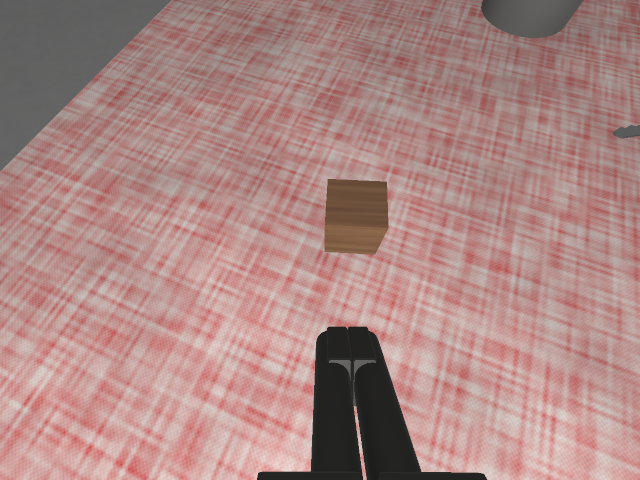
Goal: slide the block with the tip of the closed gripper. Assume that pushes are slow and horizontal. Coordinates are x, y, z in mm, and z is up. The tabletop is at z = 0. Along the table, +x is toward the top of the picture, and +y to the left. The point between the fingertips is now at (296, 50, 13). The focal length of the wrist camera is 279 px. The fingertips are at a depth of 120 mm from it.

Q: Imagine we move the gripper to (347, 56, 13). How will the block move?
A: It slides, and turns clockwise by about 15° (seen from above).

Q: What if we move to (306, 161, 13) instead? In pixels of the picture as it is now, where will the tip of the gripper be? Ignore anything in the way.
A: (98, 322)
